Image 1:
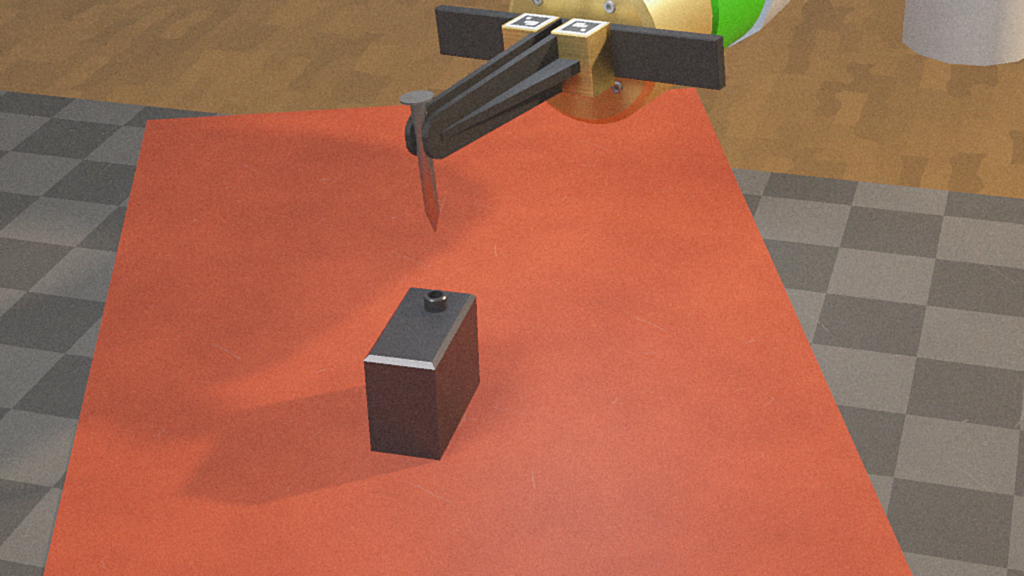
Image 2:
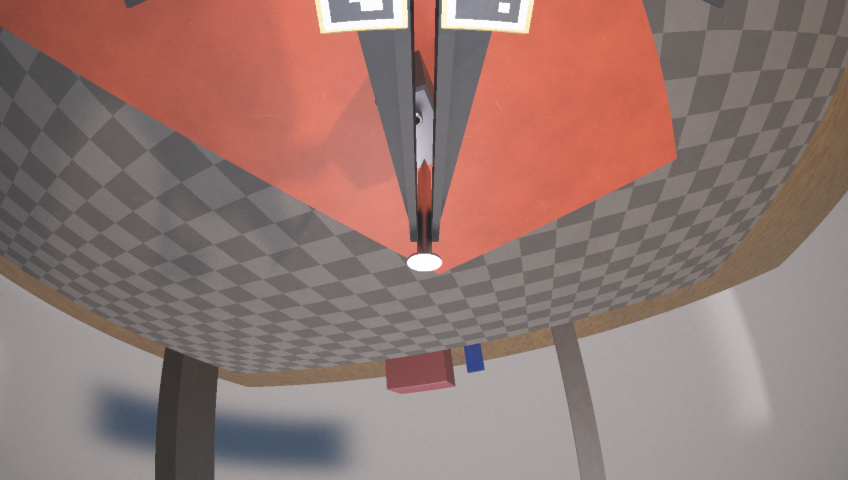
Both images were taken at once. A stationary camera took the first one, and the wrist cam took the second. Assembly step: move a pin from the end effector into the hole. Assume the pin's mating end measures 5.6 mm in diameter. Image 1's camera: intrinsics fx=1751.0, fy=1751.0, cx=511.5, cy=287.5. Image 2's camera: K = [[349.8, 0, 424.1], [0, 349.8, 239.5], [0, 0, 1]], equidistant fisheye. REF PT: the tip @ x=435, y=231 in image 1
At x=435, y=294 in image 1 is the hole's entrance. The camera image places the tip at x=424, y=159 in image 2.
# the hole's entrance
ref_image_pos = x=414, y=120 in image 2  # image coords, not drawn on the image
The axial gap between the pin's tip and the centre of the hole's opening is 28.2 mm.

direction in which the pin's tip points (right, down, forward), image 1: [0.10, 0.89, 0.45]
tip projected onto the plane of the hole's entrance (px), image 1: x=438, y=297
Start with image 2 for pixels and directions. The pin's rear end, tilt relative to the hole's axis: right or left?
left
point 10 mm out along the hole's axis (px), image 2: x=415, y=133
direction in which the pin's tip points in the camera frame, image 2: [0.00, -0.83, 0.55]
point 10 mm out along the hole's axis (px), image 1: x=433, y=271
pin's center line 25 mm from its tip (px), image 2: x=424, y=202
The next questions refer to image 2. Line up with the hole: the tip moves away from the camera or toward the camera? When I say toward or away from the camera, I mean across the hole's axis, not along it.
toward
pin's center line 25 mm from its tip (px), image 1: x=426, y=169
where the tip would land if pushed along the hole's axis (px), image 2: x=419, y=122
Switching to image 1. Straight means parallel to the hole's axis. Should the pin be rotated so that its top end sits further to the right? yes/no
yes
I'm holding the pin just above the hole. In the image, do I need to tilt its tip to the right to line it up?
No
